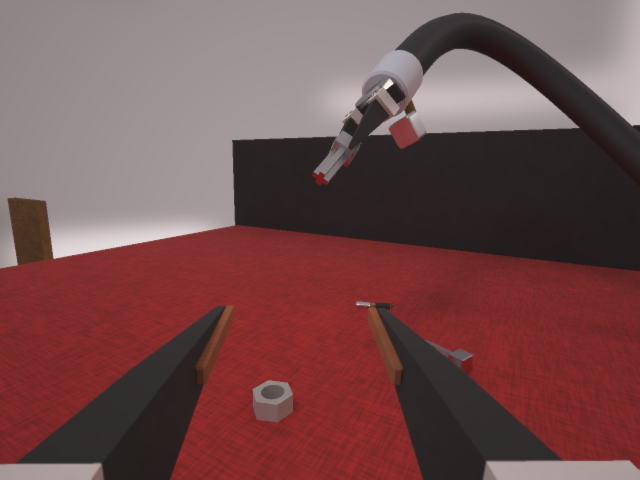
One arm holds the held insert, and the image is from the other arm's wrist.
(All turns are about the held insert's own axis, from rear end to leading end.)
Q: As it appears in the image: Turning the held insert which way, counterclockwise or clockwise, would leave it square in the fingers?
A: Clockwise

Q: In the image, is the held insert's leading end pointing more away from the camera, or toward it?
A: Toward

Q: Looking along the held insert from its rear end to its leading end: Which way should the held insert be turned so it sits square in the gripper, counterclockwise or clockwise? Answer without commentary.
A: Counterclockwise

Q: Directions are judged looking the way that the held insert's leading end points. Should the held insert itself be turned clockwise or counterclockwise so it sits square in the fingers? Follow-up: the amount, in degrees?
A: Counterclockwise, 23°
